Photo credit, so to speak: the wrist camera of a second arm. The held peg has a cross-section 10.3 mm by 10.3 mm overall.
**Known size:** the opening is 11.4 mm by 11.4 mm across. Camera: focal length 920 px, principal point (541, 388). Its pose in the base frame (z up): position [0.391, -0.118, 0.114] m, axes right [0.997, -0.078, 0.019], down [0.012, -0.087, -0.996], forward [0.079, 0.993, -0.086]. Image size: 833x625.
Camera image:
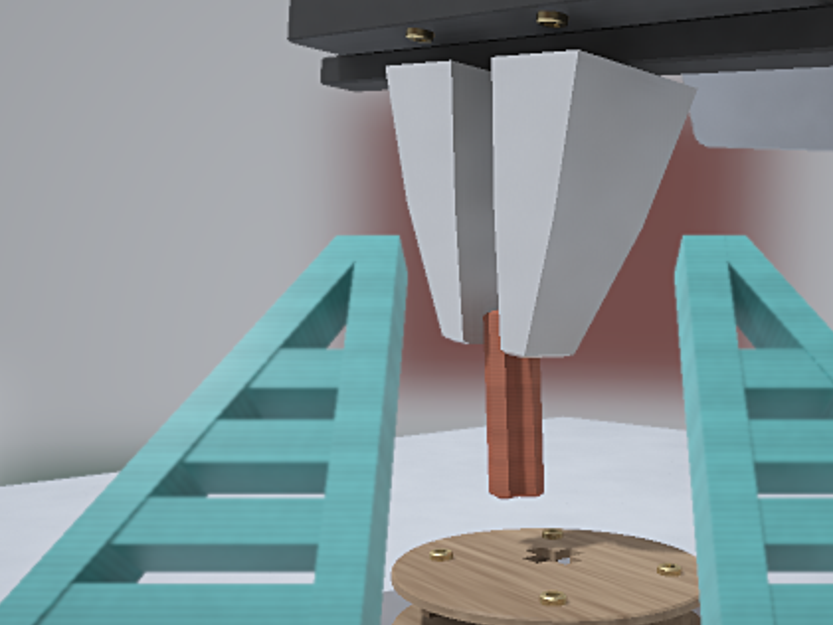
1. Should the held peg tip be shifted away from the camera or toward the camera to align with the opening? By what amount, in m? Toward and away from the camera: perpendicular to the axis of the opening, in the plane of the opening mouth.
toward, 0.0049 m

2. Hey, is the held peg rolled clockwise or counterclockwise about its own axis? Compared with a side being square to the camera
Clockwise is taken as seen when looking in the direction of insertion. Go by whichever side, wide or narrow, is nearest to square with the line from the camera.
clockwise

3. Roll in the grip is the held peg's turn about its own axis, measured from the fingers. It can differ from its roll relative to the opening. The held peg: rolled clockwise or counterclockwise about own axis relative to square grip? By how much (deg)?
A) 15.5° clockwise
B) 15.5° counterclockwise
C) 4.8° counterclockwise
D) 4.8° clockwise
B

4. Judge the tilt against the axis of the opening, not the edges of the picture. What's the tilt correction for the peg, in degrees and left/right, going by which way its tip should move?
2.9° left

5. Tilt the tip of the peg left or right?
Left

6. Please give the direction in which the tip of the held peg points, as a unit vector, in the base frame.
[0.04, -0.08, -1.00]

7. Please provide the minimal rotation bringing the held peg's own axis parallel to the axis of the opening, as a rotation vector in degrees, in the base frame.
[5, 3, 0]

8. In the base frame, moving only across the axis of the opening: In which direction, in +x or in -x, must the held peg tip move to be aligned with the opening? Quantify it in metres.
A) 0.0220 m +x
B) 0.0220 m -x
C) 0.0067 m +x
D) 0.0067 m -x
C

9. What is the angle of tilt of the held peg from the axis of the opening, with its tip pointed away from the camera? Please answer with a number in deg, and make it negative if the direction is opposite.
-4.5

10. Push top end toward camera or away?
toward

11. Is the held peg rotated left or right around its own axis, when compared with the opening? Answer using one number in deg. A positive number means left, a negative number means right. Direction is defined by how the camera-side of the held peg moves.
-20.2

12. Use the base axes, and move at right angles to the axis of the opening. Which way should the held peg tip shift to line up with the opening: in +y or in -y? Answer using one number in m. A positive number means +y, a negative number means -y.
-0.0054
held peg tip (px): (516, 496)
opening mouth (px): (553, 555)
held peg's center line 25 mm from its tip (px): (512, 363)
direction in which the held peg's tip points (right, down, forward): [0.03, 1.00, 0.01]
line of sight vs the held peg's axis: 82.9°
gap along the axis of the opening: 0.0100 m
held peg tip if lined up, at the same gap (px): (554, 502)
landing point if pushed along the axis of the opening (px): (515, 548)
